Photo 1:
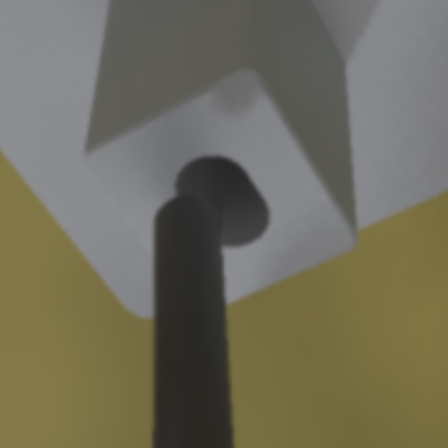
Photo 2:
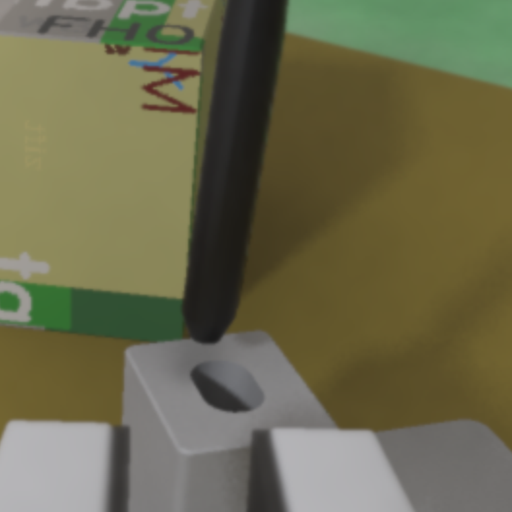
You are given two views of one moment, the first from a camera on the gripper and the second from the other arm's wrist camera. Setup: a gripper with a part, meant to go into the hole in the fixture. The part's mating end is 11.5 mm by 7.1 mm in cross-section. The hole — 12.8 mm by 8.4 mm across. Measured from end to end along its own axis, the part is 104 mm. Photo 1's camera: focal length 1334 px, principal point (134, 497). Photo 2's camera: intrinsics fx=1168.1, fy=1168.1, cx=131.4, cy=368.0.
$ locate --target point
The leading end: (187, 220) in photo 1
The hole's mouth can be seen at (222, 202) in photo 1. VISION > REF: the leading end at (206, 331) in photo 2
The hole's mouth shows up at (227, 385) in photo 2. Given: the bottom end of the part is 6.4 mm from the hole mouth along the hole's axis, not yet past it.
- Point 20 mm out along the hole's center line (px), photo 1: (218, 320)
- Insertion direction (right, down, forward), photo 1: [0.07, -0.74, 0.67]
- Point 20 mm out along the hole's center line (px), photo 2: (240, 250)
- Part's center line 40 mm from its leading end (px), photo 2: (253, 30)
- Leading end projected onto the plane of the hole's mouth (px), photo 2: (203, 372)
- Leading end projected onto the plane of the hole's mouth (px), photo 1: (189, 185)

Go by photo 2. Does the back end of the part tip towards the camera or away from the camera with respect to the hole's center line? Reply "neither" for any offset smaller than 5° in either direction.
neither

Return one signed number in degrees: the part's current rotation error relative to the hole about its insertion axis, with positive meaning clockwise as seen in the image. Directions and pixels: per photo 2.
29

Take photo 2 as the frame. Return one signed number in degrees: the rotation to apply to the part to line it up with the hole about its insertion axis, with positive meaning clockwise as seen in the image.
-29

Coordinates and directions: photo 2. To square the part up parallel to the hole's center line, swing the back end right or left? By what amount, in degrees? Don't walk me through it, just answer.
Left, 4°

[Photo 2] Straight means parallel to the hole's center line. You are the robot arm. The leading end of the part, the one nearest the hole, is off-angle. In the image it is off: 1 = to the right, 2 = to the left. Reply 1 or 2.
2

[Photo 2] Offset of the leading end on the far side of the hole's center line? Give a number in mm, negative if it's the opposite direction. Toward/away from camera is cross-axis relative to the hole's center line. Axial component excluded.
+2.7

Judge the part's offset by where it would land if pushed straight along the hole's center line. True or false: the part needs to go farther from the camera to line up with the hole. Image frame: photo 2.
False

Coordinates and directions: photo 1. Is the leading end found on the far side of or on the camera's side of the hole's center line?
Camera's side

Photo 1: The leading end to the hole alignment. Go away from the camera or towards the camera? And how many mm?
Away, 2.1 mm
